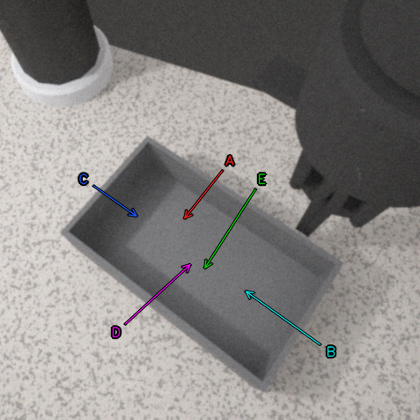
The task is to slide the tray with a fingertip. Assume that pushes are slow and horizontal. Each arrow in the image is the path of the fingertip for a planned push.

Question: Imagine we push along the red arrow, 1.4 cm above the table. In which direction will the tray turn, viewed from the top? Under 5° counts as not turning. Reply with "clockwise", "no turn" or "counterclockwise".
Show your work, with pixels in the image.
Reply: The push goes from (222, 170) to (184, 218).
In the image, it goes mostly down.
The center of mass is at (198, 257).
The push's line passes left of the center of mass.
Pushing down, left of the center of mass, turns it counterclockwise.
Answer: counterclockwise
